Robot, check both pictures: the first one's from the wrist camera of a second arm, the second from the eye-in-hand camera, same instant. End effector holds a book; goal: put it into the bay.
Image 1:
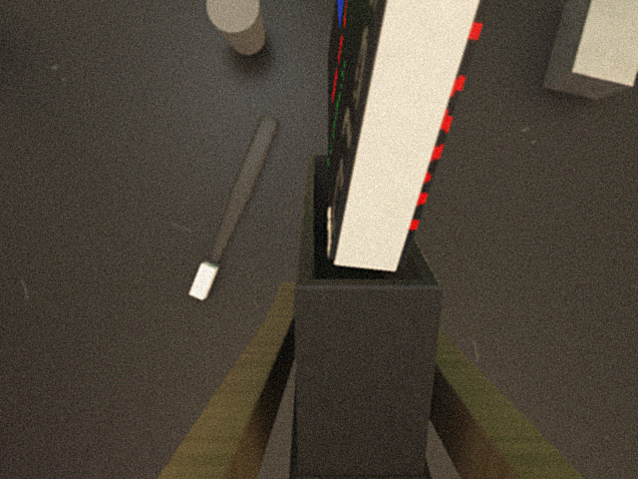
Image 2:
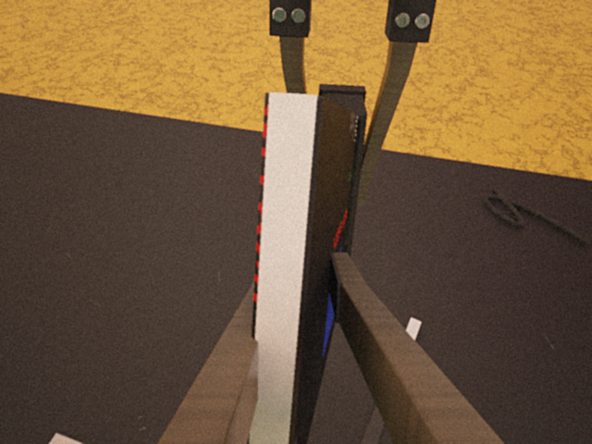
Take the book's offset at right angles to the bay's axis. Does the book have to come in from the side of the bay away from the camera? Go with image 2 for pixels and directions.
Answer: No

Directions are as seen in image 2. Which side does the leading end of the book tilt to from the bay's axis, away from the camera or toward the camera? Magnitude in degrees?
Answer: 18° away

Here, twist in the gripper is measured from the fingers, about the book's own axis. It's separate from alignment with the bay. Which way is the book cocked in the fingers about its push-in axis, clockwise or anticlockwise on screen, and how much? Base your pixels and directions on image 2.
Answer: clockwise, 4°

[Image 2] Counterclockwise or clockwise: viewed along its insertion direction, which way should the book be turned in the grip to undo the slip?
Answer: It should be turned counterclockwise in the grip.

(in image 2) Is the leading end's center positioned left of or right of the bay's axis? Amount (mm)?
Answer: 0.5 mm right

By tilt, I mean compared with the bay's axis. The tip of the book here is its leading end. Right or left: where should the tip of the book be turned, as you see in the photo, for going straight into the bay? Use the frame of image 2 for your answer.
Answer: left

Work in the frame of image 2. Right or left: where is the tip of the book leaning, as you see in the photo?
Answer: right
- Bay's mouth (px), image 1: (346, 192)
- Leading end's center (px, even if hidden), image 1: (351, 124)
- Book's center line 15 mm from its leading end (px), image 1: (365, 50)
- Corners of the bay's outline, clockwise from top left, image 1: (314, 155), (361, 155), (422, 279), (311, 279)
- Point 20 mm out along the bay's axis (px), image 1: (348, 104)
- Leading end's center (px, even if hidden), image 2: (335, 220)
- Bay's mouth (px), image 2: (334, 217)
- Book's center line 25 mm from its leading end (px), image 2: (328, 233)
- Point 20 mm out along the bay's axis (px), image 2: (334, 240)
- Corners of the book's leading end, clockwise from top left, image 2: (335, 114), (355, 115), (335, 316), (316, 313)
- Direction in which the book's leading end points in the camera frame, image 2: [0.19, -0.21, 0.96]
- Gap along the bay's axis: 16.5 mm
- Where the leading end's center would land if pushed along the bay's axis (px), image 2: (335, 202)
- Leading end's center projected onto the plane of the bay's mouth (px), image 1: (349, 201)
